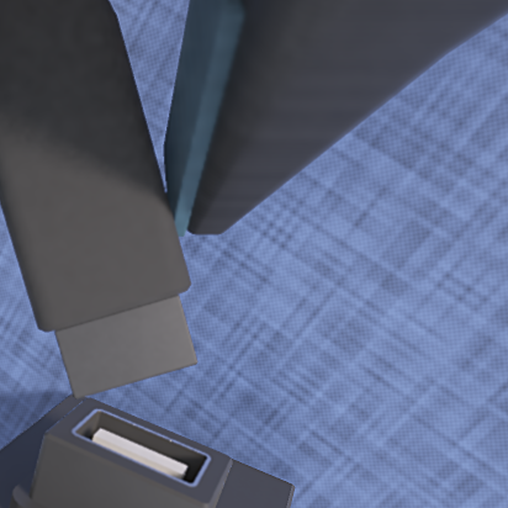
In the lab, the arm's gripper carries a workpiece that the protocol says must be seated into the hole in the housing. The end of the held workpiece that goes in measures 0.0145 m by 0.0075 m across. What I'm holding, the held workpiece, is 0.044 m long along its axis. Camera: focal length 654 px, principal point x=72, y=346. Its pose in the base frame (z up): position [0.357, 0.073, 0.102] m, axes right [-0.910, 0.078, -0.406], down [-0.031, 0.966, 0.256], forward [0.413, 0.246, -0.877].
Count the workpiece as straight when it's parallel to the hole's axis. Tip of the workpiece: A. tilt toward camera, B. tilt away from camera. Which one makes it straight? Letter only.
B
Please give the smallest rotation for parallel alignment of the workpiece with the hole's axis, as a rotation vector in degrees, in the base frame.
[-3, 1, -34]
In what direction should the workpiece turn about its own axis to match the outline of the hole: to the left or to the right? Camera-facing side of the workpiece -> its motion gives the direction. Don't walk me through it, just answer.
Left
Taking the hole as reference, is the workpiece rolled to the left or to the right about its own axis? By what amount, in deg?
Right, 24°
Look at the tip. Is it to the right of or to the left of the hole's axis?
Left
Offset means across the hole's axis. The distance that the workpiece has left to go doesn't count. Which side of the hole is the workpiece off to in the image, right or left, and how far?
Left, 3.3 mm
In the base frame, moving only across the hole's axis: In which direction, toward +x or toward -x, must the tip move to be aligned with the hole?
-x
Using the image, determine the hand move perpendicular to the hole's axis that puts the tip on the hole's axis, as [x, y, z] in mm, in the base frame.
[-3.1, 1.1, -0.3]
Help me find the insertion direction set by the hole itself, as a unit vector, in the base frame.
[0.33, 0.94, 0.00]
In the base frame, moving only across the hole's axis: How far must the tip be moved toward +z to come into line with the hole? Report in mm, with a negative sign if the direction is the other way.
-0.3
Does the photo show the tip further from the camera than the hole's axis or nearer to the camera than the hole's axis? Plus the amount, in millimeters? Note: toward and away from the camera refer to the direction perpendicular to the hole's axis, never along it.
Further, 0.4 mm
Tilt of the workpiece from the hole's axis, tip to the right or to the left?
Right
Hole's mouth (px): x=142, y=445
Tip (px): x=134, y=377
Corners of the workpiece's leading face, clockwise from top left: x=75, y=389, x=188, y=356, x=199, y=364, x=74, y=400
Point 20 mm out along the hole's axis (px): x=190, y=291
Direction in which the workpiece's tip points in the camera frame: [0.28, 0.95, 0.09]
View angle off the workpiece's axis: 81°
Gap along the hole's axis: 8.0 mm
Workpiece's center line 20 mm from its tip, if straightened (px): x=183, y=212
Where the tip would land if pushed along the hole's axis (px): x=116, y=435
